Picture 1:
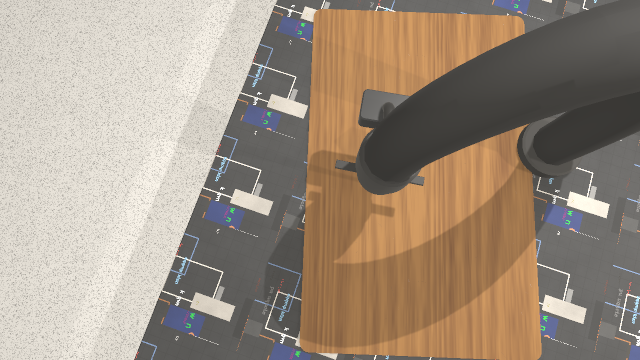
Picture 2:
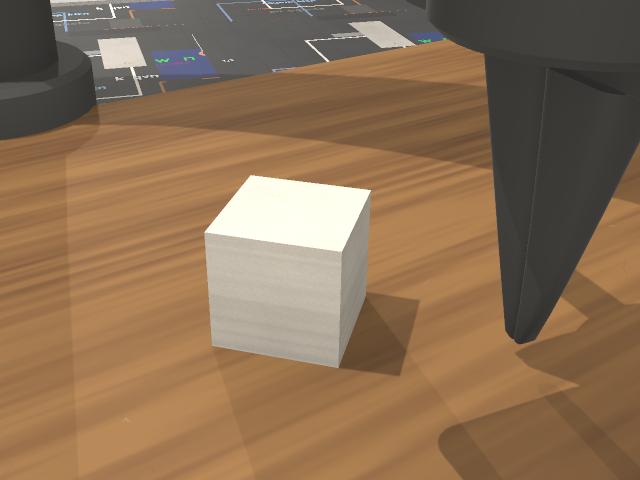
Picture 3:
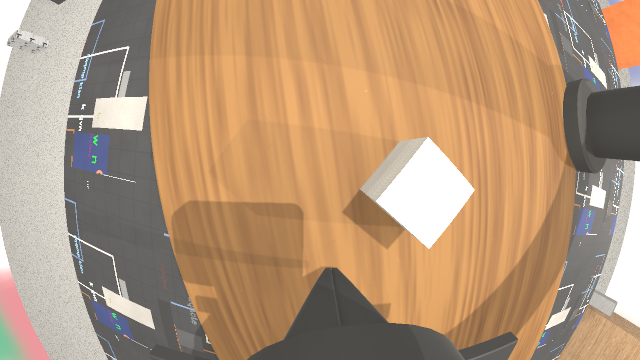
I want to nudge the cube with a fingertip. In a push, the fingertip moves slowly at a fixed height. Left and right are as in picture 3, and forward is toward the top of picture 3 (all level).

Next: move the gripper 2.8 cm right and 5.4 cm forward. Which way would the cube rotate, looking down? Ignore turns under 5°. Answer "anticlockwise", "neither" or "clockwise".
clockwise

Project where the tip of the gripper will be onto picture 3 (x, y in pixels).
(387, 170)

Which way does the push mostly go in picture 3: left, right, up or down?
up

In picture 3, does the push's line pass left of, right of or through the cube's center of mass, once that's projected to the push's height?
Left of it
